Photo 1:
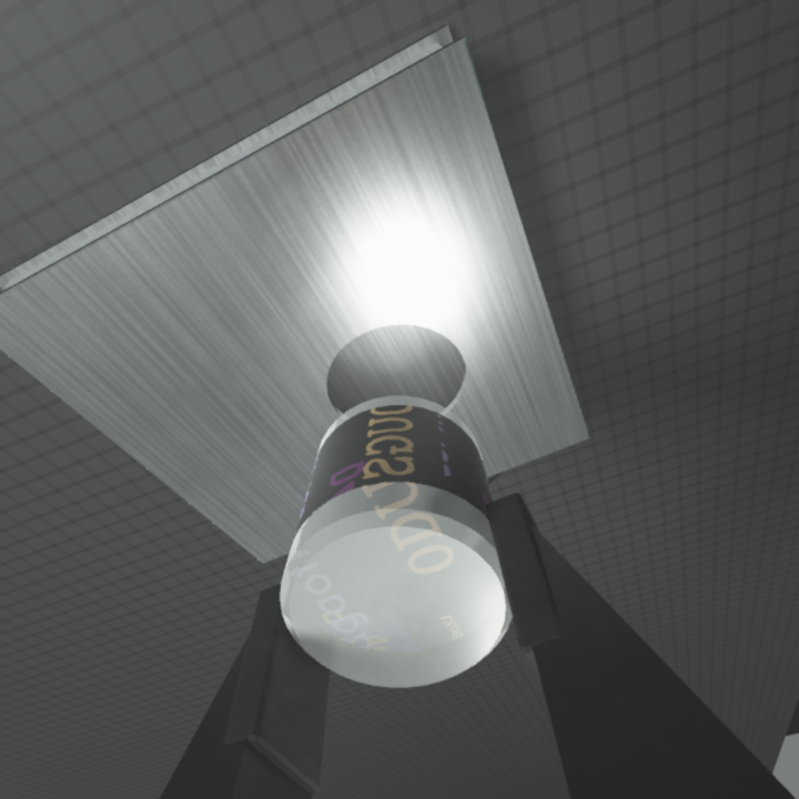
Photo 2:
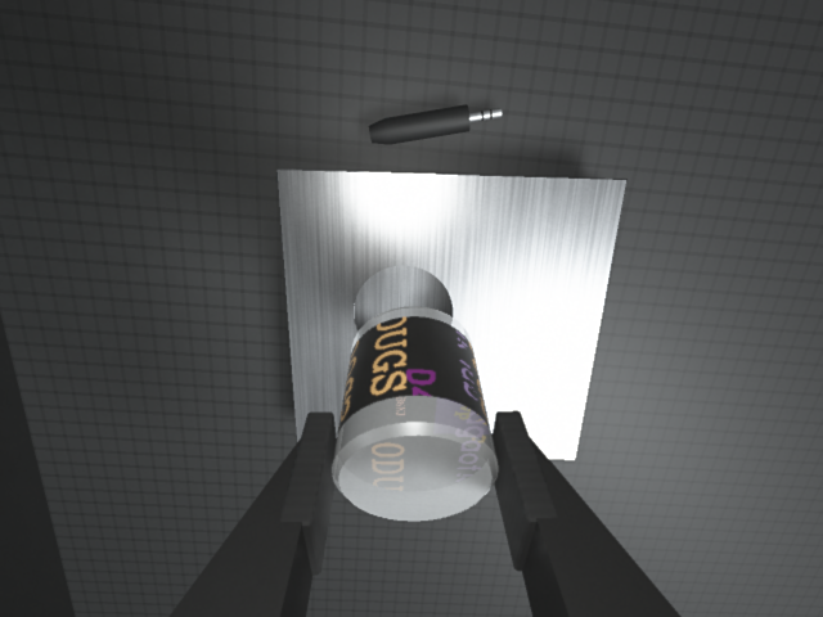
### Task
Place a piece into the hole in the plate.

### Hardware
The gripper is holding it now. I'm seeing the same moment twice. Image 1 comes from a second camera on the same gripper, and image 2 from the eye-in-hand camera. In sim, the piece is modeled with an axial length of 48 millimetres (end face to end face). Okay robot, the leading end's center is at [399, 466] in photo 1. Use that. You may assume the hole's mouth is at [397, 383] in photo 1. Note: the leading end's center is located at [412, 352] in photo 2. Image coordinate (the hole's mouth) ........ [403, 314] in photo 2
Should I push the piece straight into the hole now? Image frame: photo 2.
Not yet. Swing the piece's rear end 17 degrees closer to the camera, pivoting on its leading end. Shift the piece 0.0027 m left and 0.0022 m closer to the camera. Then guide it straight in.
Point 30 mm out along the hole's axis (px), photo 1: [410, 455]
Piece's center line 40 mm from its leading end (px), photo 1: [397, 579]
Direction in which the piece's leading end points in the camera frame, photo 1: [0.01, -0.42, 0.91]
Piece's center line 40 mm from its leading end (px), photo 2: [414, 453]
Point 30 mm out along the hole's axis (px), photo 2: [404, 341]
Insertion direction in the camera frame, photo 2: [-0.03, -0.31, 0.95]
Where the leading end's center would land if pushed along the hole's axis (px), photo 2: [410, 319]
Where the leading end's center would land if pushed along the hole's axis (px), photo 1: [386, 382]

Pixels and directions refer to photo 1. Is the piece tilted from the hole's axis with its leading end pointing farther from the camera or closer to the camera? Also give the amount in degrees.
Farther, 17 degrees

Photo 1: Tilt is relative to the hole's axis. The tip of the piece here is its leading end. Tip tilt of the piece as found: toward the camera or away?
As found, the tip is tilted 17° away from the camera.
